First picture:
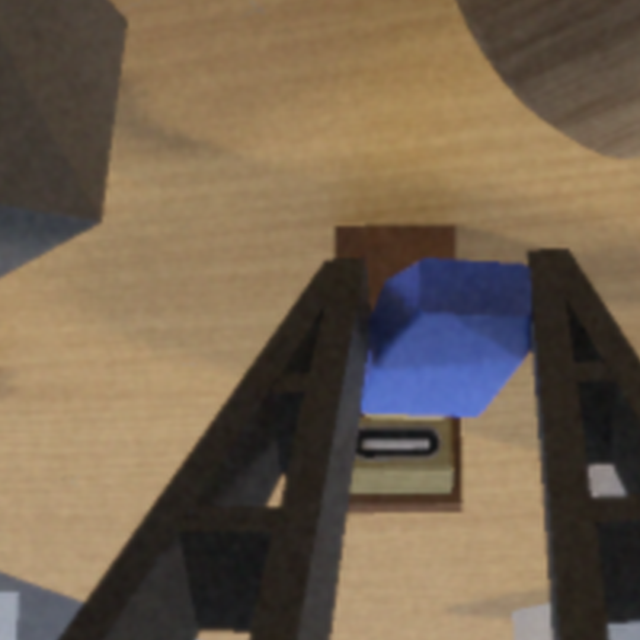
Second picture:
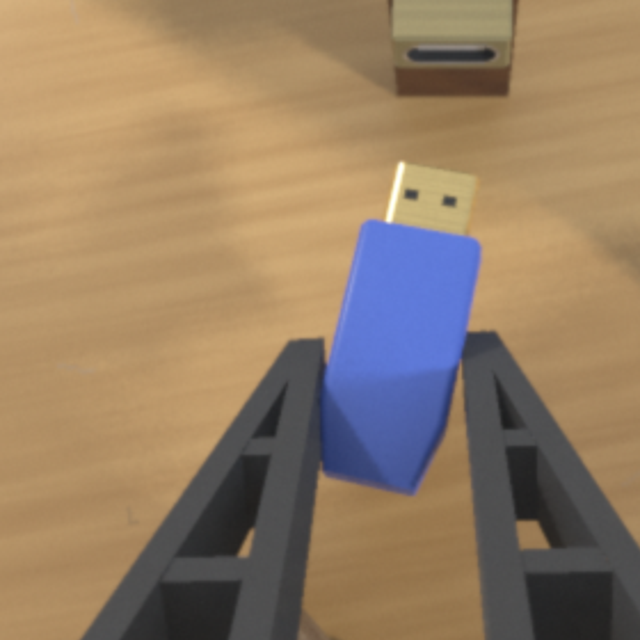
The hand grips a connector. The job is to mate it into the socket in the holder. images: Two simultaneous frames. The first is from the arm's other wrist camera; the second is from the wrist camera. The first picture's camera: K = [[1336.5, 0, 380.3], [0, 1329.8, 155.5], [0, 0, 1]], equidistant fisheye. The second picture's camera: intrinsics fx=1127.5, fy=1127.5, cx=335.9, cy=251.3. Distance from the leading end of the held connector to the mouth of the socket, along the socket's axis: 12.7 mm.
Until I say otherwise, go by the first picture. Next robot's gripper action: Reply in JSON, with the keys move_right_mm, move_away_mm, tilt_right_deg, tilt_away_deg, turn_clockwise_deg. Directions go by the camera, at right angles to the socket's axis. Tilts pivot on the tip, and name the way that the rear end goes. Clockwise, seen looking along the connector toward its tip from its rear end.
{"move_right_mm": -1.1, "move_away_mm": 0.1, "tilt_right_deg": -10, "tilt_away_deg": 1, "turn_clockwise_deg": 0}
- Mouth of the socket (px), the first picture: (395, 442)
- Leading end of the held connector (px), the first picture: (404, 407)
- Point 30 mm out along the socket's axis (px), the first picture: (387, 345)
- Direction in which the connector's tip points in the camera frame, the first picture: [-0.15, 0.45, 0.88]
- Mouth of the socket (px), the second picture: (451, 54)
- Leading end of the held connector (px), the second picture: (437, 171)
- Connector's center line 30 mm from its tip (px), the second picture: (369, 479)
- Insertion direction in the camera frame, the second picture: [0.05, -0.94, 0.33]
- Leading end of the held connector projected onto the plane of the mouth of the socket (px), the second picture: (440, 54)
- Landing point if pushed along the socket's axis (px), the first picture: (405, 443)
